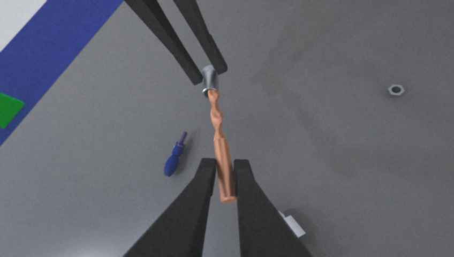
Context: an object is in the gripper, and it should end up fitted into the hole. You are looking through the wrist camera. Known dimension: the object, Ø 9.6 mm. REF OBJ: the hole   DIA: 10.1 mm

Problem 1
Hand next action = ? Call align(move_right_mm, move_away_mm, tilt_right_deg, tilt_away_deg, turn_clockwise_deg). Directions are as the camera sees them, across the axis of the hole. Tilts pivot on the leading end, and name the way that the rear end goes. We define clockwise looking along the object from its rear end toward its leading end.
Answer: align(-2.7, 5.3, -7, 3, 0)
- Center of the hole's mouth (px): [210, 94]
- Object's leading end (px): [213, 91]
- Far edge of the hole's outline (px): [210, 98]
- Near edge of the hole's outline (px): [210, 89]
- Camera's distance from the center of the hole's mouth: 17.3 cm
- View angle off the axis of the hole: 45°
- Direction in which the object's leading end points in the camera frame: [-0.14, -0.78, 0.61]
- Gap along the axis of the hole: 3 mm
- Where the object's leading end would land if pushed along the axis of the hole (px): [213, 89]
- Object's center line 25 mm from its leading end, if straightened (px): [212, 115]
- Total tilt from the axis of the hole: 7°
